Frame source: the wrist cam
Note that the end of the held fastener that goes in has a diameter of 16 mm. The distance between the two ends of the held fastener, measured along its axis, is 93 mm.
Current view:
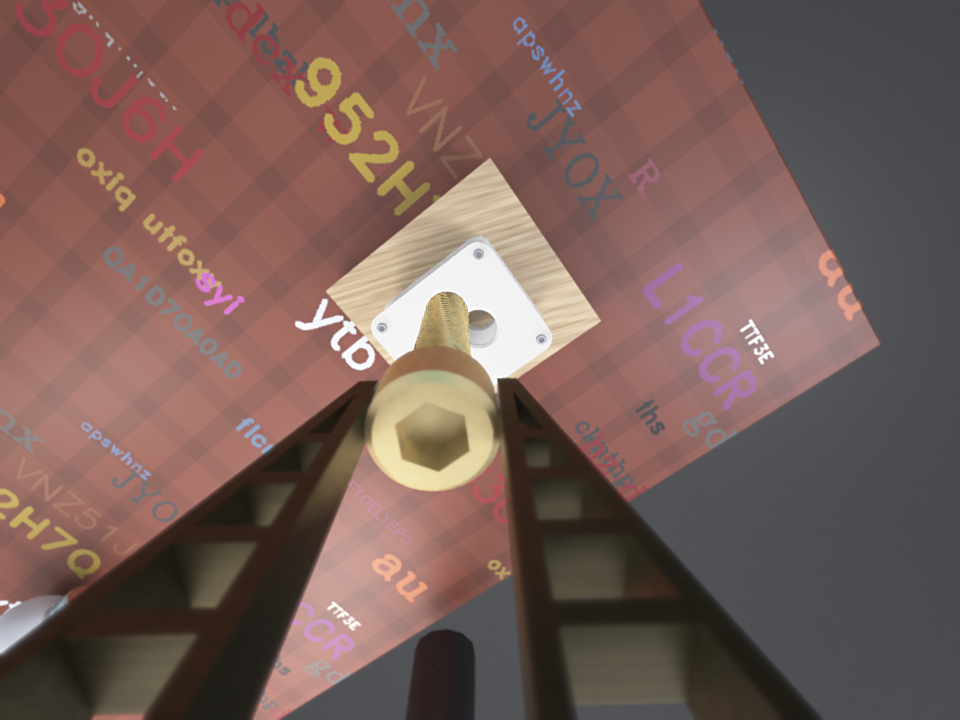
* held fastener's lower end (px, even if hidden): [446, 311]
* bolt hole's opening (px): [478, 328]
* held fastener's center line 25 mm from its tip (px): [444, 330]
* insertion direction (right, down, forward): [-0.01, -0.33, 0.94]
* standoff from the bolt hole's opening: 31 mm
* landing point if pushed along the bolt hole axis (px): [451, 294]
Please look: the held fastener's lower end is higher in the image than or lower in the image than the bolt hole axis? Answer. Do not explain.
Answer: higher
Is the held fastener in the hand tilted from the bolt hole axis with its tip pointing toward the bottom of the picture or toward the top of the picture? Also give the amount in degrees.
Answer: 1 degree up
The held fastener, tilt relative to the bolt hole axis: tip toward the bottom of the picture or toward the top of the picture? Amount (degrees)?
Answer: 1 degree up
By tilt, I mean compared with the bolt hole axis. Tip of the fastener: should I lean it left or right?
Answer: Right.
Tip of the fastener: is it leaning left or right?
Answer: Left.
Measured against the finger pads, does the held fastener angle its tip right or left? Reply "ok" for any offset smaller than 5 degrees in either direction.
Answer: ok
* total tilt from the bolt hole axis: 2 degrees
